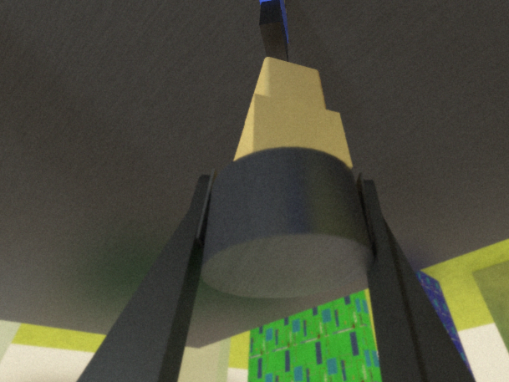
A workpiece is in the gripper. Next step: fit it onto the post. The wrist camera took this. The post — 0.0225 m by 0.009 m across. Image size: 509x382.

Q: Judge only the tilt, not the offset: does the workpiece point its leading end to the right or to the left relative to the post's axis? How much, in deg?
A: 1° left

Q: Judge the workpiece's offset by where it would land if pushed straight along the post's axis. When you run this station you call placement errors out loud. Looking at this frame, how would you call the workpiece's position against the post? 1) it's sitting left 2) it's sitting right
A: 2

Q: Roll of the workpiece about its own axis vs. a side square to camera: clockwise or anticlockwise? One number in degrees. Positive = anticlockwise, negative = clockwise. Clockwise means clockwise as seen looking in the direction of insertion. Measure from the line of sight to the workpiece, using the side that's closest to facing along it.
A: -20

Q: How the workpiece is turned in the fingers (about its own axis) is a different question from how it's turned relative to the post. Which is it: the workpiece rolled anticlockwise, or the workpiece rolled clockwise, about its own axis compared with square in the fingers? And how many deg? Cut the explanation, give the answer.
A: 17° clockwise

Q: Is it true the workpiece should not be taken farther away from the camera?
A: Yes

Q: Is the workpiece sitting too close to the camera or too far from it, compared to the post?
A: Too far

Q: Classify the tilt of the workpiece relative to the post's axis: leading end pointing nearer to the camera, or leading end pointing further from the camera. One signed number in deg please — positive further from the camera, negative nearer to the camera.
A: -4

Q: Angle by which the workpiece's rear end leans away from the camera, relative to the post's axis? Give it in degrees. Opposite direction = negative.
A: 4

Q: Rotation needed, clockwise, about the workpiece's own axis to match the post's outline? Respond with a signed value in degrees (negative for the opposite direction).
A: -28

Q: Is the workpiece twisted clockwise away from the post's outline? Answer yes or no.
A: Yes
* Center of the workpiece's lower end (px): [279, 99]
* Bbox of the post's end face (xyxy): [259, 21, 289, 71]
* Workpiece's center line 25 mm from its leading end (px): [281, 146]
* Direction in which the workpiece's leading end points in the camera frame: [-0.08, -0.76, 0.65]
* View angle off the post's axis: 27°

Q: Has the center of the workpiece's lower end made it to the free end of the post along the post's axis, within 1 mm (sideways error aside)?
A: No
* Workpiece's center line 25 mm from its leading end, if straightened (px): [280, 143]
